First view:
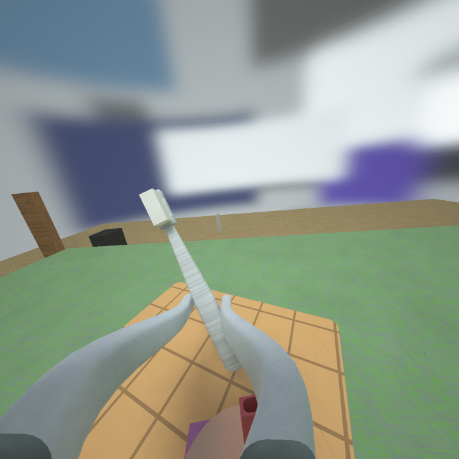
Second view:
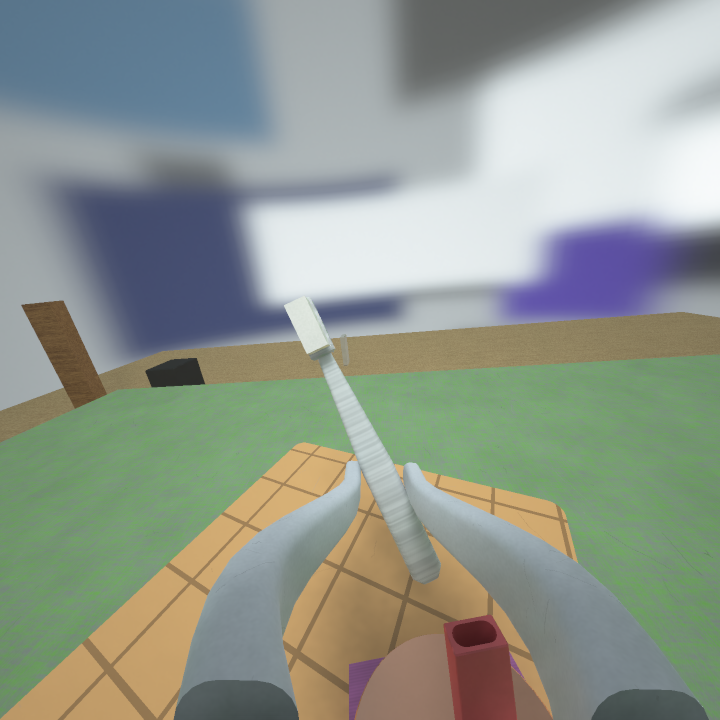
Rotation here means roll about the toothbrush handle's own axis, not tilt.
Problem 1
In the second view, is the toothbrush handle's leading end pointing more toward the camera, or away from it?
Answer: away
